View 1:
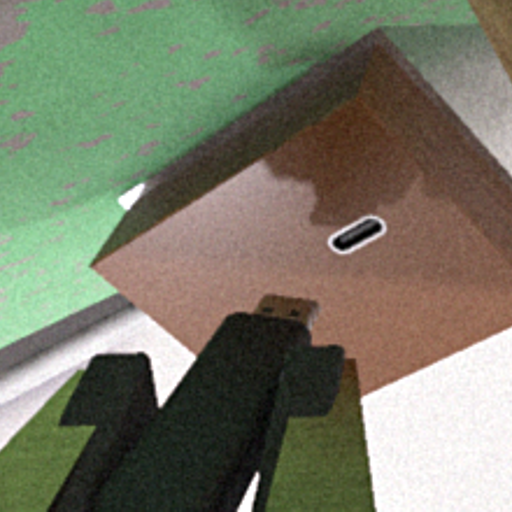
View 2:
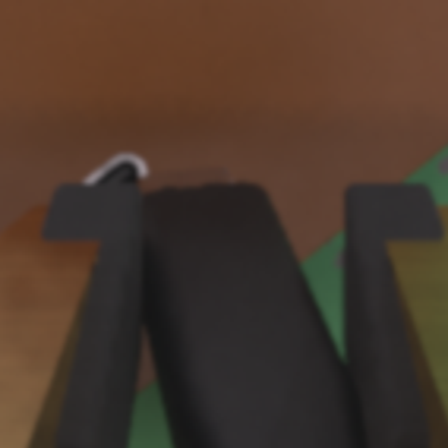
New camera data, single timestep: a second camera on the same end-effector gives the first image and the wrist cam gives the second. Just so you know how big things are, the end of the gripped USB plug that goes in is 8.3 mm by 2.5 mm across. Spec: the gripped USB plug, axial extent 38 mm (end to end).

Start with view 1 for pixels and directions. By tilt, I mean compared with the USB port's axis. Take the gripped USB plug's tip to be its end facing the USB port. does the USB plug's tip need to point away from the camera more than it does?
no
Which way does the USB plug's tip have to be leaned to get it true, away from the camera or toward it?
Toward
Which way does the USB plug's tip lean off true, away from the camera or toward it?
Away
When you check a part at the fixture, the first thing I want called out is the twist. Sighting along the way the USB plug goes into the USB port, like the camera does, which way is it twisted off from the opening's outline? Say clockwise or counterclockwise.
clockwise
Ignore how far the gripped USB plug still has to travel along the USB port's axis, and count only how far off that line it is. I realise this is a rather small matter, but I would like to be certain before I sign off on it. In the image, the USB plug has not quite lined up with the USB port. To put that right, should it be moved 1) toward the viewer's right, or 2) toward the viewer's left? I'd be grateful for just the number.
1
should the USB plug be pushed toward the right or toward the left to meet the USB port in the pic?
toward the right
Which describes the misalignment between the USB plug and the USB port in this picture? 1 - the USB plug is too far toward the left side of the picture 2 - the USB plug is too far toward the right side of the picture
1
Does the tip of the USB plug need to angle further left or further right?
Further left
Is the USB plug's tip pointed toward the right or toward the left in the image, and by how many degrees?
Toward the right, 9°
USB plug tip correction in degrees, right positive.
-9
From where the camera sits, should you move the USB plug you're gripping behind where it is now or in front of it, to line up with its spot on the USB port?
In front
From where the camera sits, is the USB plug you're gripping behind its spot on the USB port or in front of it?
Behind
